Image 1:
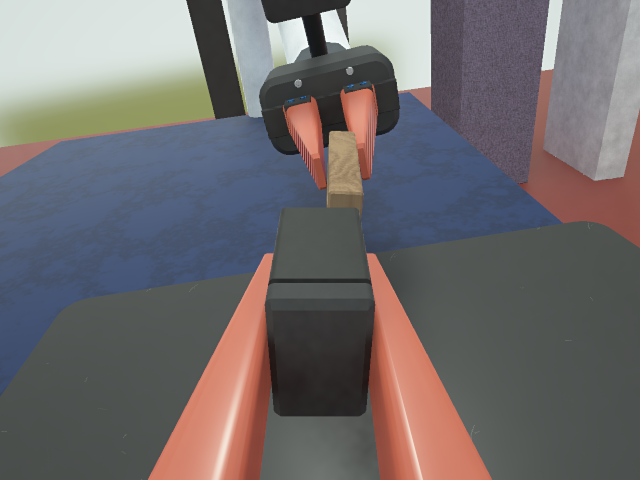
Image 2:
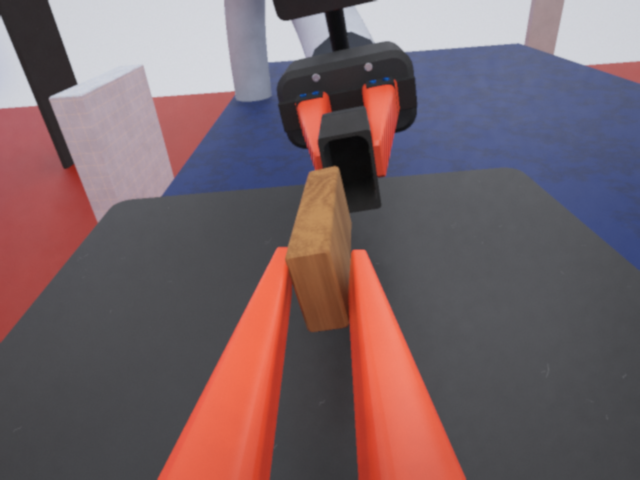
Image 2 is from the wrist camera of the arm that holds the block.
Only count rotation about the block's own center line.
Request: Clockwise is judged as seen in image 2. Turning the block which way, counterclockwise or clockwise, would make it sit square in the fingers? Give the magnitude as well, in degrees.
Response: clockwise, 15°
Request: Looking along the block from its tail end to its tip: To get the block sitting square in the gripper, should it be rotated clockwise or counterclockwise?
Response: clockwise
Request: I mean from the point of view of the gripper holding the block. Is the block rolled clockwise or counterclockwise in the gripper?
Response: counterclockwise
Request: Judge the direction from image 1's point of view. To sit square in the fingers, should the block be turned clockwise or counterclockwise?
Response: counterclockwise
